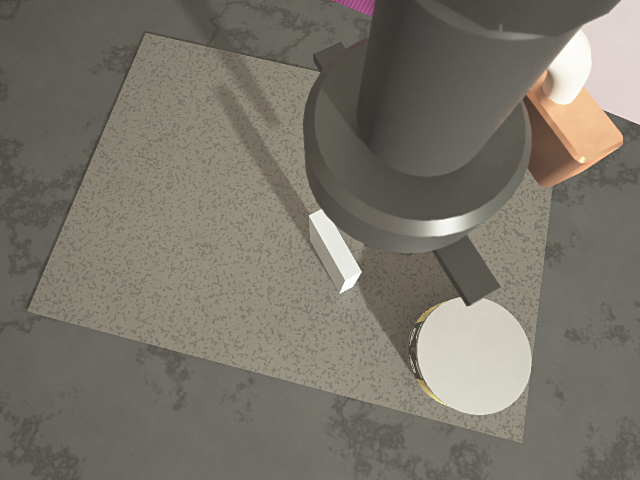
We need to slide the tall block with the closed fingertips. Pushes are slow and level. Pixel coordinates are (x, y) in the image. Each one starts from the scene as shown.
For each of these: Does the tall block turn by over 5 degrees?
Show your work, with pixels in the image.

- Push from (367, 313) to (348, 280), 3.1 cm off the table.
Center of mass: (332, 254)
Looking along the push, its line passes 0.1 cm right of the center of mass.
That leaves almost no lever to turn it.
Answer: No

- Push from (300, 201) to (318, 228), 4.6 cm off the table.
Center of mass: (332, 254)
The line of the push goes through the center of mass.
That leaves almost no lever to turn it.
Answer: No
